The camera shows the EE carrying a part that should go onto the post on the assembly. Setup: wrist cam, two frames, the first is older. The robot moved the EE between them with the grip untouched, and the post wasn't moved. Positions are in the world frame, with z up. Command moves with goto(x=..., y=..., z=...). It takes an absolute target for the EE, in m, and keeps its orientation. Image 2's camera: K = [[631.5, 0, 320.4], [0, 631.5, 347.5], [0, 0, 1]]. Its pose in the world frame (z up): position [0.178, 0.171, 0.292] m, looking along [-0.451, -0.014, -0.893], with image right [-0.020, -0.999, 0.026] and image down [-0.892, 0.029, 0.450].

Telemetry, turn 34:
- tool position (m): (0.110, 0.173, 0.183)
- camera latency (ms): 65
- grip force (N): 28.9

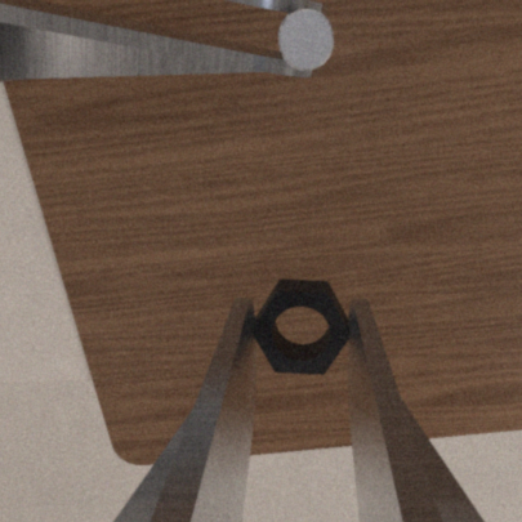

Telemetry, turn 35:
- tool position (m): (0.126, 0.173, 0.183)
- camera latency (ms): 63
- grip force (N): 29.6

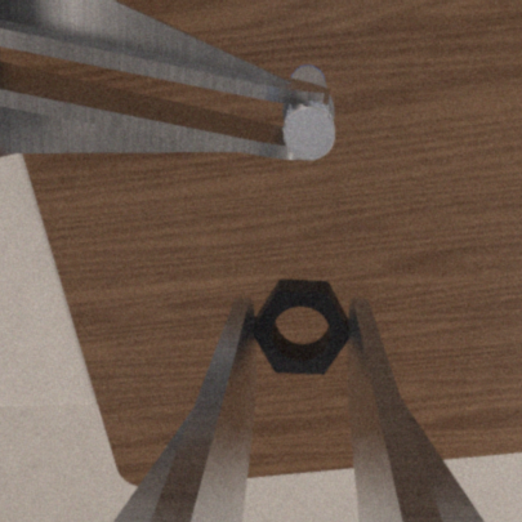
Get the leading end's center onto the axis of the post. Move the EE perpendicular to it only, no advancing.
goto(x=0.159, y=0.171, z=0.183)
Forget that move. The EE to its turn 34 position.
goto(x=0.110, y=0.173, z=0.183)
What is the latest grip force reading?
29.6 N
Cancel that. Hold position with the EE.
goto(x=0.126, y=0.173, z=0.183)
